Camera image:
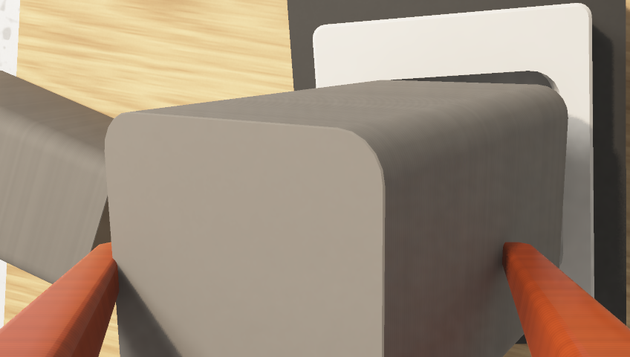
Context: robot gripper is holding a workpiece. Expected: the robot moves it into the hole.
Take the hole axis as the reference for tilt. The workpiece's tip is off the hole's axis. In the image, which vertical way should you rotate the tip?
Down

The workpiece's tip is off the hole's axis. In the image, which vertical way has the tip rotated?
Up

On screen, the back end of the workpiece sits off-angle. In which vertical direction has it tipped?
Down

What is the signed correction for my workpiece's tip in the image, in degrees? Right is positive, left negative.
-21.8°

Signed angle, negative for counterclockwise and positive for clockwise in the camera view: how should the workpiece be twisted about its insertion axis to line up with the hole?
-4.1°

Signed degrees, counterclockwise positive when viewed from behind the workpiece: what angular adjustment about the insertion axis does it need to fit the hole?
+4.1

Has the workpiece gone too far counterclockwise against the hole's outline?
No
